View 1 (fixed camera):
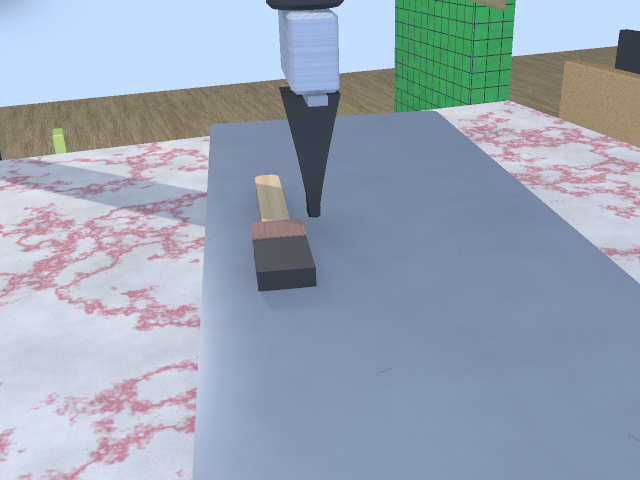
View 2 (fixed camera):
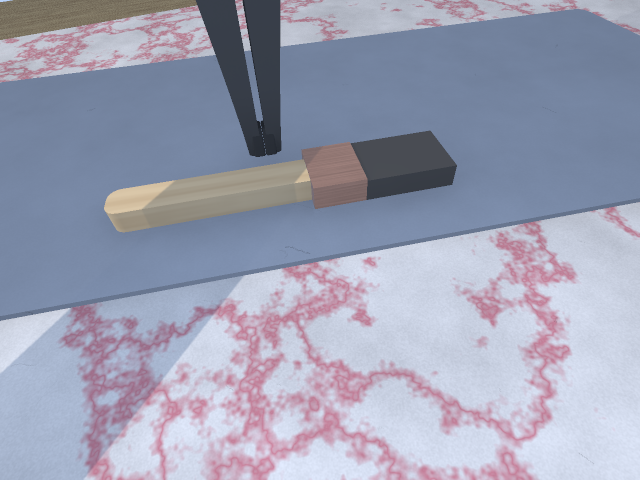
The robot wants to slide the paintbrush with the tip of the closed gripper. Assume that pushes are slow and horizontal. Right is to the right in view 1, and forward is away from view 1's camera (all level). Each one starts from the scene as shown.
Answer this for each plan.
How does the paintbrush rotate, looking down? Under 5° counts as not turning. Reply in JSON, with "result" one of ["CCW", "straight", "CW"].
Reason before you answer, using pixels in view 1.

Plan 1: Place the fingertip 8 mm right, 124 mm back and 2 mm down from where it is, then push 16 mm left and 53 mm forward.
Center of mass: [276, 228]
Path: [326, 306] to [298, 262]
The line of the push goes through the center of mass.
That leaves almost no lever to turn it.
Answer: {"result": "straight"}

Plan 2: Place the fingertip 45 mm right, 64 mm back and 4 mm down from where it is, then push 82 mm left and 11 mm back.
Center of mass: [276, 228]
Path: [388, 257] to [247, 270]
Looking along the push, its line passes 54 mm left of the center of mass.
Pushing on the left turns it clockwise.
Answer: {"result": "CW"}

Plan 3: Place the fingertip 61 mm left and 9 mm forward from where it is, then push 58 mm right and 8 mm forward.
Center of mass: [276, 228]
Path: [223, 212] to [308, 205]
Looking along the push, its line passes 33 mm left of the center of mass.
Pushing on the left turns it clockwise.
Answer: {"result": "CW"}

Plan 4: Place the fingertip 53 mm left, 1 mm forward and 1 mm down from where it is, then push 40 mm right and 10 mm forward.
Center of mass: [276, 228]
Path: [235, 217] to [295, 209]
Looking along the push, its line passes 27 mm left of the center of mass.
Pushing on the left turns it clockwise.
Answer: {"result": "CW"}

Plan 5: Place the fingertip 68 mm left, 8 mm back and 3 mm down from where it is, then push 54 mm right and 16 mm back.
Center of mass: [276, 228]
Path: [210, 226] to [291, 232]
Looking along the push, its line passes 2 mm right of the center of mass.
That leaves almost no lever to turn it.
Answer: {"result": "straight"}

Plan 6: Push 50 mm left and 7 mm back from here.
Center of mass: [276, 228]
Path: [313, 213] to [238, 219]
Looking along the push, its line passes 16 mm right of the center of mass.
Pushing on the right turns it counterclockwise.
Answer: {"result": "CCW"}

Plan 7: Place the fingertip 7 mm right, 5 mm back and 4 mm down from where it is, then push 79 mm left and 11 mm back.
Center of mass: [276, 228]
Path: [324, 221] to [203, 231]
Looking along the push, its line passes 10 mm right of the center of mass.
Pushing on the right turns it counterclockwise.
Answer: {"result": "CCW"}

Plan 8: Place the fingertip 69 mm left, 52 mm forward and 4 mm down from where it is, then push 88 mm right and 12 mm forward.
Center of mass: [276, 228]
Path: [221, 195] to [339, 186]
Looking along the push, its line passes 77 mm left of the center of mass.
Pushing on the left turns it clockwise.
Answer: {"result": "CW"}
